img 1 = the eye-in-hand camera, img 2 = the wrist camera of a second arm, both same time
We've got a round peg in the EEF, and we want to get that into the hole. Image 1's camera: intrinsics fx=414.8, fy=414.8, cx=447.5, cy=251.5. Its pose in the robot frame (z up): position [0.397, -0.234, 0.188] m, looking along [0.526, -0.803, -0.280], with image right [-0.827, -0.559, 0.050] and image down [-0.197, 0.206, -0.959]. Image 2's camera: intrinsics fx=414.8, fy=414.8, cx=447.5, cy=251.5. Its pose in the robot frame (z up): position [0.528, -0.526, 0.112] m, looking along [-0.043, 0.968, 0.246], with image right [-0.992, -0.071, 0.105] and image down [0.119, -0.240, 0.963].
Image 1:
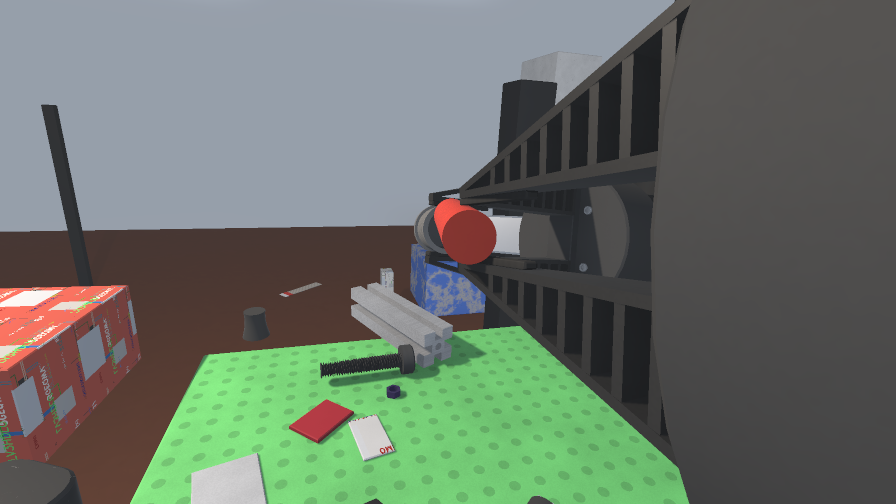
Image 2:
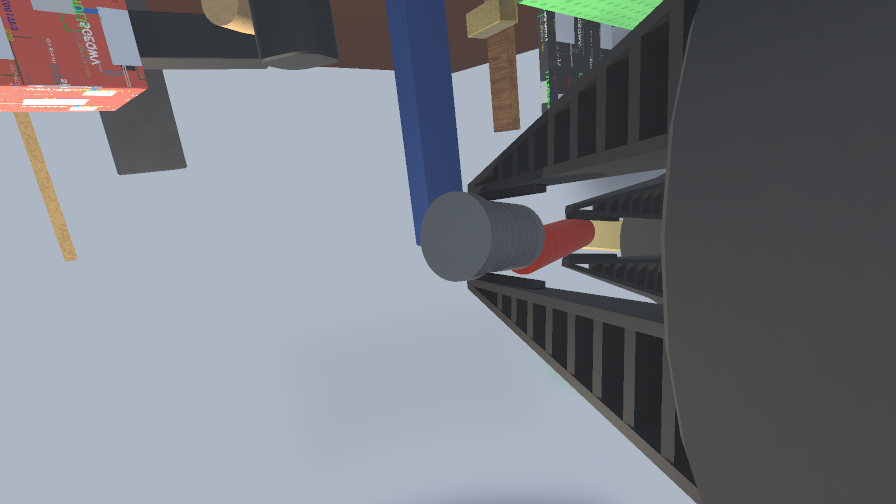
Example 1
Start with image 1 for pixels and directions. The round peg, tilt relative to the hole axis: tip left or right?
Right
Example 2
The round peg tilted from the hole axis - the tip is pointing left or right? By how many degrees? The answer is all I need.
Right, 5 deg
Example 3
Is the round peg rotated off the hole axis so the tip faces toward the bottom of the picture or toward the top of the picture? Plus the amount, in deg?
Up, 7 deg
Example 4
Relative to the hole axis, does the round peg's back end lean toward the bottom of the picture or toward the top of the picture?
Down
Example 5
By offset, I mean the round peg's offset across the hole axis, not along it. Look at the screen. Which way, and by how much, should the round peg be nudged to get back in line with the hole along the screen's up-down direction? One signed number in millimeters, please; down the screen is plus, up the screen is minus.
+5.8 mm
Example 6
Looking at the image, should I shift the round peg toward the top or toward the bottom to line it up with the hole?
Shift it toward the bottom of the image.
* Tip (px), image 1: (451, 216)
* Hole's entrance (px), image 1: (447, 229)
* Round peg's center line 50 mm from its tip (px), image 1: (462, 229)
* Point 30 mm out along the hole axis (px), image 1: (460, 229)
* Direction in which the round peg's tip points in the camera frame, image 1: [-0.07, -0.17, 0.98]
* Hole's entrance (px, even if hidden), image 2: (514, 236)
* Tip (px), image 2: (521, 253)
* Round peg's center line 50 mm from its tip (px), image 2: (567, 236)
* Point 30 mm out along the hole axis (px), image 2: (552, 236)
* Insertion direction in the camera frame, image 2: [-0.63, 0.03, -0.78]
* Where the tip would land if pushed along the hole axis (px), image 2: (516, 253)
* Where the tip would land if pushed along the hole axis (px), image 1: (450, 216)
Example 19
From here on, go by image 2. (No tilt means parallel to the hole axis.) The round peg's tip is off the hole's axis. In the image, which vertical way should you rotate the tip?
Up
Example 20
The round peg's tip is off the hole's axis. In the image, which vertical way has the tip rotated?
Down
